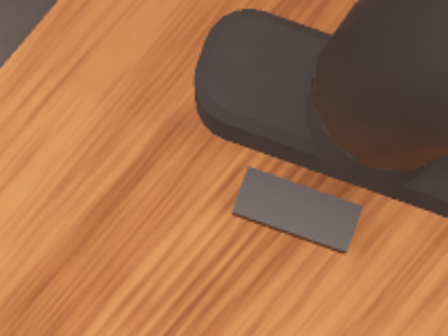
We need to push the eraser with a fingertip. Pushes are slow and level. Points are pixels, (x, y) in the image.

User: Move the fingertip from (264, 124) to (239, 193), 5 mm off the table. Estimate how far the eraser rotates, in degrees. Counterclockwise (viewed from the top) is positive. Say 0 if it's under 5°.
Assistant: 32

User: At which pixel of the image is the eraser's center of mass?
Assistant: (296, 210)
